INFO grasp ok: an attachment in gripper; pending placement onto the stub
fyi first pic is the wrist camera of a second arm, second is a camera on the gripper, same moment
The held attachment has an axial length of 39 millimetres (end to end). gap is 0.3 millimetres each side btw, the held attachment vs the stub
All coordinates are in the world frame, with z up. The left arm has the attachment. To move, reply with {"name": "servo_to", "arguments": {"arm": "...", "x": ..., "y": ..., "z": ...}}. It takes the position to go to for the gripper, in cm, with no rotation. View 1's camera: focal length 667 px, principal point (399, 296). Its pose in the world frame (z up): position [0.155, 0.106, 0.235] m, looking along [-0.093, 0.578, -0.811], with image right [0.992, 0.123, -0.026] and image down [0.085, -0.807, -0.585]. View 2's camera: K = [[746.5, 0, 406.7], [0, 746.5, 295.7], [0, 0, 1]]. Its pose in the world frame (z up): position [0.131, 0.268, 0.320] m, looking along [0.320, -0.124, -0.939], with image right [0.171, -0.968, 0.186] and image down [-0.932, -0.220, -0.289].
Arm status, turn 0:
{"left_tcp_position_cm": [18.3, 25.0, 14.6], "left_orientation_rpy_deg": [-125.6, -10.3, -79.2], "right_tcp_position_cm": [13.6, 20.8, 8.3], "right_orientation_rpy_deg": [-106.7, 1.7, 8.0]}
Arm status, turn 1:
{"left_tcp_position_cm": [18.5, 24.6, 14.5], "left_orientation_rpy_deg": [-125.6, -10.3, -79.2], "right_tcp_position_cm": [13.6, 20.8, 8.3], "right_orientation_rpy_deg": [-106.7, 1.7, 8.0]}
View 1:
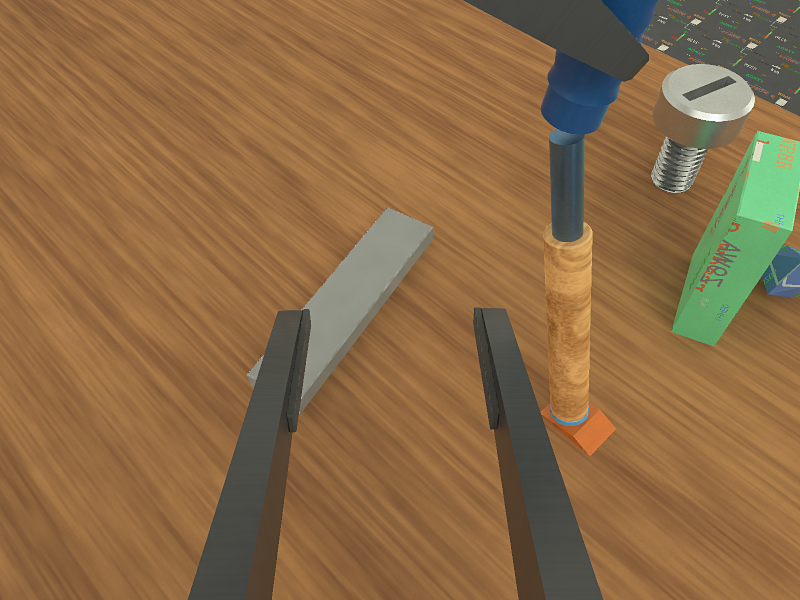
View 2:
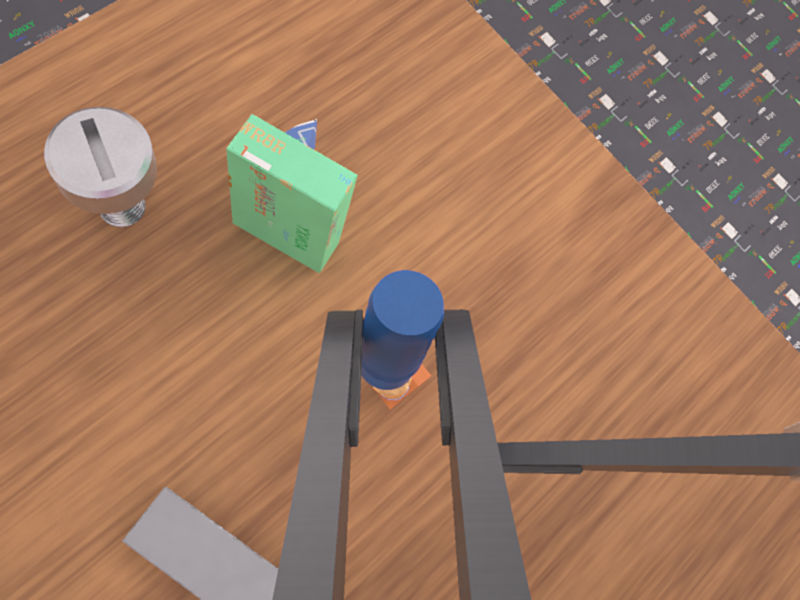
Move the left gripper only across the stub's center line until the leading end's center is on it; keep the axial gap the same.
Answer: {"name": "servo_to", "arguments": {"arm": "left", "x": 18.4, "y": 24.5, "z": 14.5}}
